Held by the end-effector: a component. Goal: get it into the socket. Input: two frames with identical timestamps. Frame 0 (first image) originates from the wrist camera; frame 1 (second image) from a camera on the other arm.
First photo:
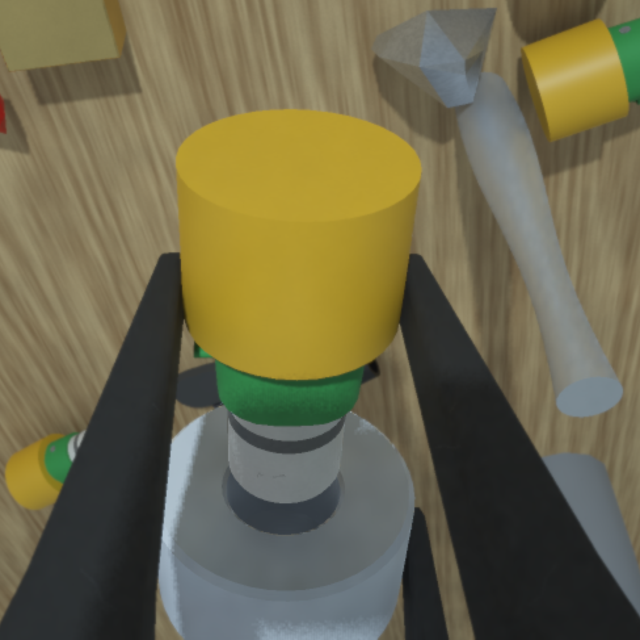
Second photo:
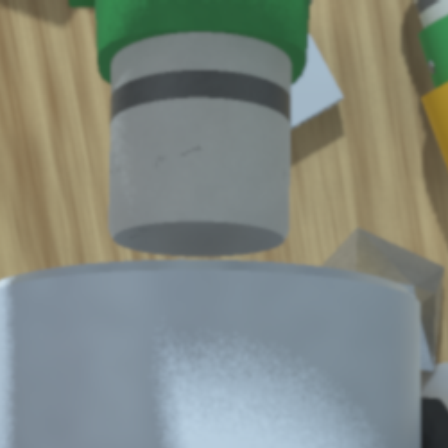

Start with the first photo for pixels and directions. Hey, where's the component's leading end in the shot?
x=284, y=461
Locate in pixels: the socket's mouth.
x=283, y=485
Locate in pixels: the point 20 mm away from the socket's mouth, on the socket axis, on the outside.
x=286, y=410
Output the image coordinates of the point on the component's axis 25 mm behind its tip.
x=289, y=360
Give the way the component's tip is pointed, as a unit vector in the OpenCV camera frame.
[-0.03, 0.80, 0.59]
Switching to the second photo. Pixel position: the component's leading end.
x=198, y=240
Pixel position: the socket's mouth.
x=198, y=298
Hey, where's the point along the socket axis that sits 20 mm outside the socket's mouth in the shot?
x=199, y=129
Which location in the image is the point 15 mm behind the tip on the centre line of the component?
x=200, y=114
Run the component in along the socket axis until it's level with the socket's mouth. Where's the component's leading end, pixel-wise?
x=197, y=297
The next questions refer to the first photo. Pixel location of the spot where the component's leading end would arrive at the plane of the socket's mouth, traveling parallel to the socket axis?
x=283, y=485
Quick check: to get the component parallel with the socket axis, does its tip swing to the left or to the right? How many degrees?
0.2° right
